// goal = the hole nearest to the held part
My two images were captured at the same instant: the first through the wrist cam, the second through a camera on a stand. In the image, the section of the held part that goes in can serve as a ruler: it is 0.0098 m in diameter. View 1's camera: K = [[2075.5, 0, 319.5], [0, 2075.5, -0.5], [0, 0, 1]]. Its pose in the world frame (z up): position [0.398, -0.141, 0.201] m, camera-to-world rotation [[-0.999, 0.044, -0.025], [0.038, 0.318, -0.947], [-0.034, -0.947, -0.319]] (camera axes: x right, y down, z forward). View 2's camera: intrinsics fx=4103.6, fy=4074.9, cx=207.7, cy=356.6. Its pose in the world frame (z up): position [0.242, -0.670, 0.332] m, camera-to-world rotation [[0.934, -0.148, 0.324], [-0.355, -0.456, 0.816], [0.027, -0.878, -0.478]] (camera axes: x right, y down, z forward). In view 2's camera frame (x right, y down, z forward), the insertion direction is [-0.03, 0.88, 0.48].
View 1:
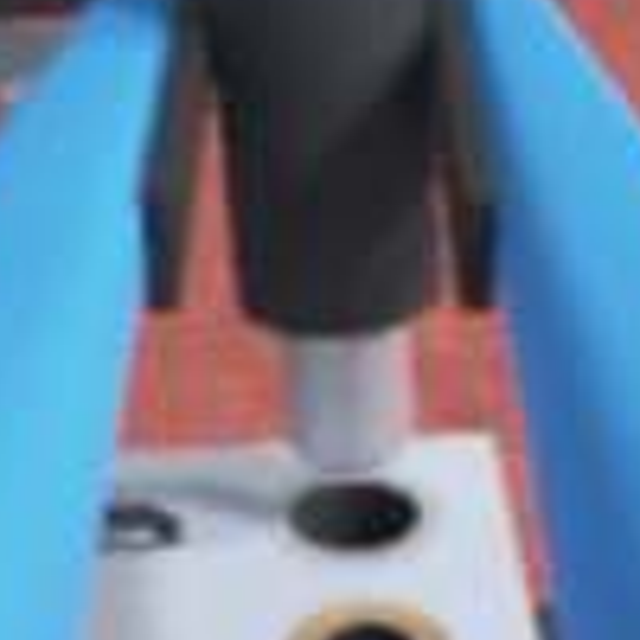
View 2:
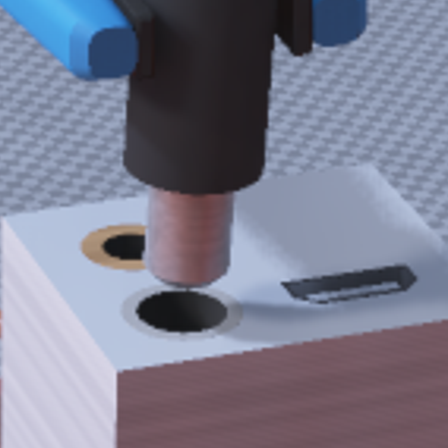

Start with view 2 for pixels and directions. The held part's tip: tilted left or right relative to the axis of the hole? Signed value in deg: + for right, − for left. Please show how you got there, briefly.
Tip at (185, 275)
30 mm back along its center line: (202, 34)
If it were straight, that would be at (192, 37)
The difference has a component of 10.5 px right
At about 9.03 px/mm, that's 10.5 / 9.03 = 1.2 mm
Its upper end leans asin(1.2 / 30) = 2° that way, so its tip points left
Answer: -2

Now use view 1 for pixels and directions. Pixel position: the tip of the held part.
(352, 450)

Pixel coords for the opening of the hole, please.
(354, 515)

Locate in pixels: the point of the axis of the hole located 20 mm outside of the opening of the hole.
(347, 284)

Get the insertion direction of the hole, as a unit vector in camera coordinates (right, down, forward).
[0.03, 0.95, 0.32]

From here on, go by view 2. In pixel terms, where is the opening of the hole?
(182, 311)

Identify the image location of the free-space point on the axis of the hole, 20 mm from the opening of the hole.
(186, 156)

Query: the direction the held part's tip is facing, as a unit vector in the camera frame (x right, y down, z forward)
[-0.07, 0.89, 0.46]

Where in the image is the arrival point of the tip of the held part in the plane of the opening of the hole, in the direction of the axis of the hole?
(184, 315)

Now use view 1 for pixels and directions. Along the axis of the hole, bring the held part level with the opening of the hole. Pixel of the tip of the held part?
(354, 508)

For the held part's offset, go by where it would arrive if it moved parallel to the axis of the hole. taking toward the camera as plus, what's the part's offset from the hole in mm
-1.0 mm

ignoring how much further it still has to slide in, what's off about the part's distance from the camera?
it's too far
